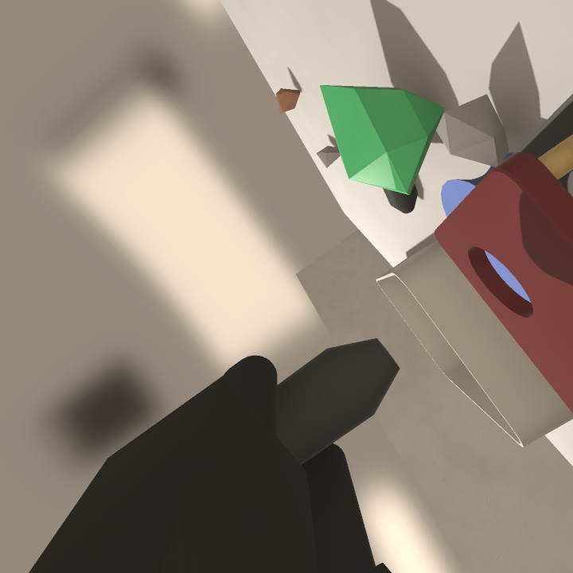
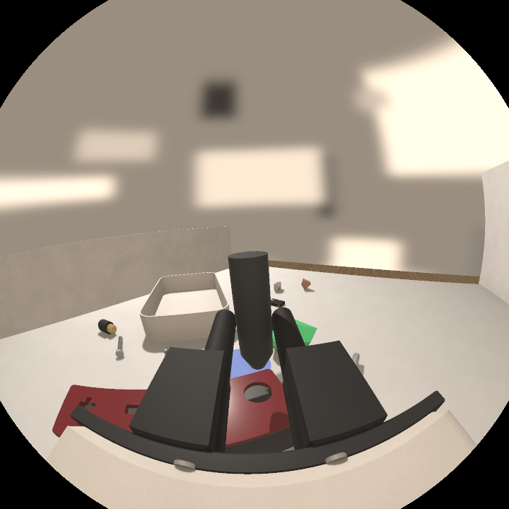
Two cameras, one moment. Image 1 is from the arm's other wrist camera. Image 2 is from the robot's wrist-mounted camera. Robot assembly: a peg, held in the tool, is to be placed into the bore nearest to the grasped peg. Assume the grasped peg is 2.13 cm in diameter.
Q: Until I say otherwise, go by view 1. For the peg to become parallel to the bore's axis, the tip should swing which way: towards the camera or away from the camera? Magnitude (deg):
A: away, 1 degree

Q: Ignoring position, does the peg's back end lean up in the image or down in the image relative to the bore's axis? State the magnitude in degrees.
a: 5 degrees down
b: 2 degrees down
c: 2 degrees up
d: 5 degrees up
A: b
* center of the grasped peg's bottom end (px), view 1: (388, 353)
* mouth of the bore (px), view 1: (498, 281)
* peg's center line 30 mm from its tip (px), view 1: (301, 415)
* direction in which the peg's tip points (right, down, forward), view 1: [0.78, -0.61, -0.15]
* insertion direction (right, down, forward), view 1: [0.80, -0.58, -0.14]
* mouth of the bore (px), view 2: (257, 391)
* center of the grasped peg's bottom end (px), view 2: (258, 364)
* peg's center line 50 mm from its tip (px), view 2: (251, 300)
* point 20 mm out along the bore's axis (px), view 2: (257, 376)
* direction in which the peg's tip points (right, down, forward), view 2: [0.08, 0.98, 0.16]
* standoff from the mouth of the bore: 33.8 mm
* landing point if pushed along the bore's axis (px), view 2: (259, 393)
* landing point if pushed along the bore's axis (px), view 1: (499, 280)

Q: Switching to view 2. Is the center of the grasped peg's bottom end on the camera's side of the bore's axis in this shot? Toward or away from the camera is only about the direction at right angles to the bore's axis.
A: yes

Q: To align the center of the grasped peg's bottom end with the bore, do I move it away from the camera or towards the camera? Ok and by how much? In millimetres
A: away, 1.3 mm

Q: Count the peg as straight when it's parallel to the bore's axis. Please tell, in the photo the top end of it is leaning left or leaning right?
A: left

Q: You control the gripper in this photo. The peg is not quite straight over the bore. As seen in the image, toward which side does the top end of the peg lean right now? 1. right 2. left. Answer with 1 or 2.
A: 2
